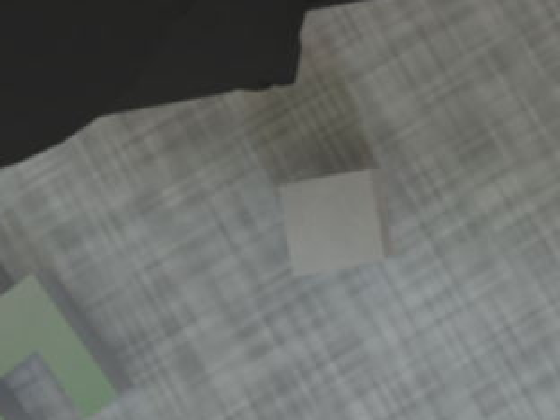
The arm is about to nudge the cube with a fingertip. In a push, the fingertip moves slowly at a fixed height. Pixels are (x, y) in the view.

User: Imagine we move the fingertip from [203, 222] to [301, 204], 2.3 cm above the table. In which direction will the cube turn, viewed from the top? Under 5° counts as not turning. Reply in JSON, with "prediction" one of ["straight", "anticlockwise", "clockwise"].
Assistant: {"prediction": "clockwise"}
